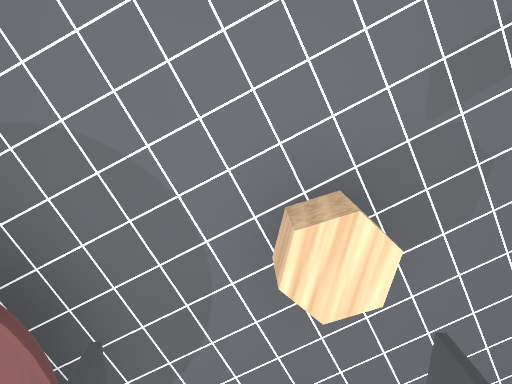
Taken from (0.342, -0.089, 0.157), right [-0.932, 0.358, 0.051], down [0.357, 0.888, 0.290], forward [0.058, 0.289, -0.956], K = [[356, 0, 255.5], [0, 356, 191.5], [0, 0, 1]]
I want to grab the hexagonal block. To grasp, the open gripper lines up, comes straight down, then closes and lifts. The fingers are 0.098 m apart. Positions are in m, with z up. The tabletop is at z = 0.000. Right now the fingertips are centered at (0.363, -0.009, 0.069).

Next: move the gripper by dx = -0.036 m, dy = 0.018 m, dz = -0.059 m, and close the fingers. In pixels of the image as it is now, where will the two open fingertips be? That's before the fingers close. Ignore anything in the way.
(241, 275) and (446, 272)

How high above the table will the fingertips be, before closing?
0.010 m

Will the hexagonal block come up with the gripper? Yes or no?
Yes
